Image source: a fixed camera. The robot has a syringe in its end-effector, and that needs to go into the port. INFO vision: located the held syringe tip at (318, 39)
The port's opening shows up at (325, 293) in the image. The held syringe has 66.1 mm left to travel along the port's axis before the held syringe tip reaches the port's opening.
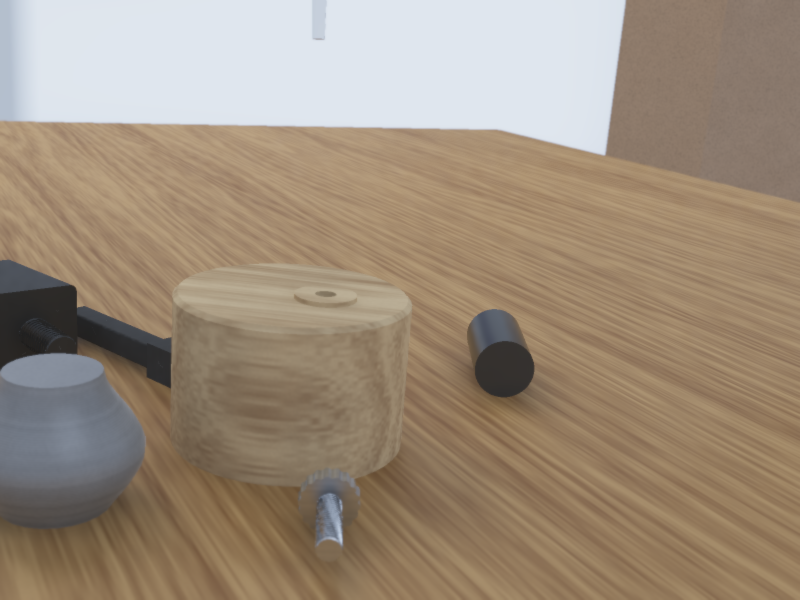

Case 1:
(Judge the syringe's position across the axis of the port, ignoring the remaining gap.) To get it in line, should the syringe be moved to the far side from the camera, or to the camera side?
To the far side from the camera, 7.8 mm.
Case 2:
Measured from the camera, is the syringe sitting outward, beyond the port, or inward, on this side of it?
Inward
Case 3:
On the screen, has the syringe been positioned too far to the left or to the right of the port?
It has been positioned too far to the left.
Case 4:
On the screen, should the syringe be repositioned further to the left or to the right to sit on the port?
It should be repositioned further to the right.
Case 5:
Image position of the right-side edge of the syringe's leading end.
(324, 39)
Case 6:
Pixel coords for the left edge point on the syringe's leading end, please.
(311, 38)
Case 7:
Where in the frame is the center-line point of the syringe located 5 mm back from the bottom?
(318, 17)
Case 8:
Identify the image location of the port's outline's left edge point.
(315, 293)
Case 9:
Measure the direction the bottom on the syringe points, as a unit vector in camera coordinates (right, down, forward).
[-0.03, 0.99, 0.14]
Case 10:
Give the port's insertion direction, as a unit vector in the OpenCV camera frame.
[-0.08, 0.96, 0.28]
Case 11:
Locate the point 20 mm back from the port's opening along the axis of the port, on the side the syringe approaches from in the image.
(330, 220)
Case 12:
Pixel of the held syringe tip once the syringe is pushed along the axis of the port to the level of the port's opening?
(304, 301)
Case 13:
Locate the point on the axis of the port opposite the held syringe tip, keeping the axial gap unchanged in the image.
(340, 39)
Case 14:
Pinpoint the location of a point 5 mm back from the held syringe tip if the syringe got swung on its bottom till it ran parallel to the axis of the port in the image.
(319, 17)
